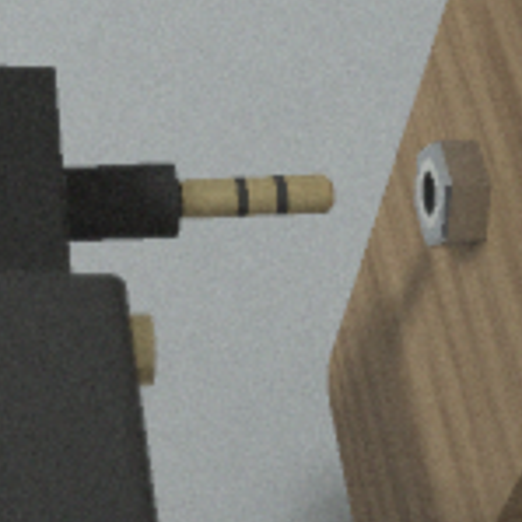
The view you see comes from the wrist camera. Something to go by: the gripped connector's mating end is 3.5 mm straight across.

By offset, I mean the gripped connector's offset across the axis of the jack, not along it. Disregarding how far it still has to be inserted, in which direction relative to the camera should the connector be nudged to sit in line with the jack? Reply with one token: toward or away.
toward
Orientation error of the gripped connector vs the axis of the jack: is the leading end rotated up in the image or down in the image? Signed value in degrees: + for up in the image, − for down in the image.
3
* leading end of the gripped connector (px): (330, 193)
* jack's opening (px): (429, 193)
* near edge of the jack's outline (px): (436, 193)
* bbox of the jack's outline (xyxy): [422, 170, 436, 216]
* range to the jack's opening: 14.1 cm
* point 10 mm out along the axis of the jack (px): (313, 192)
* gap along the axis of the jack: 7.8 mm
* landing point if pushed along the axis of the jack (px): (418, 193)
